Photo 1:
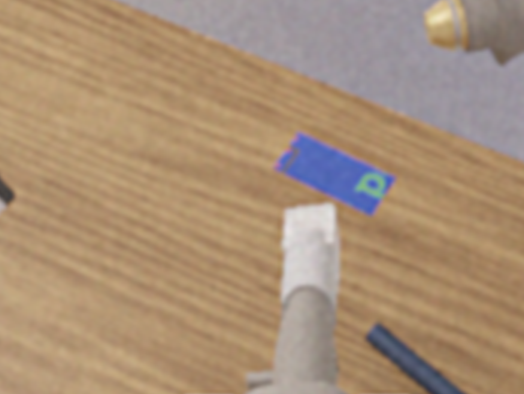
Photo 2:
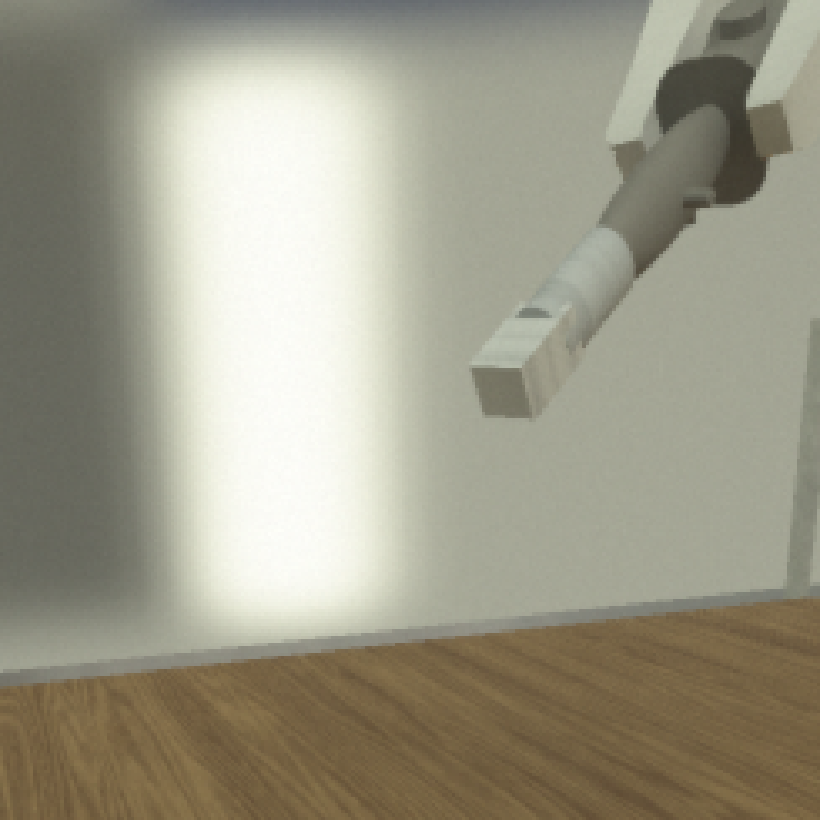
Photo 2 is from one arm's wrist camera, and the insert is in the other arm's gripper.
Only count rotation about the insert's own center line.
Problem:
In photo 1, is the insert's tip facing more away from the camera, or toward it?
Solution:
Away
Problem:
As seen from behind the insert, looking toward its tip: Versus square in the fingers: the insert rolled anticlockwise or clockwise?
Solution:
Anticlockwise
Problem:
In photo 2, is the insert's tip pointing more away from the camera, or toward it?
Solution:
Toward
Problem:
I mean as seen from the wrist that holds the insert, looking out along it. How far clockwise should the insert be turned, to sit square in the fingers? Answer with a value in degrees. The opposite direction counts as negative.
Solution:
8
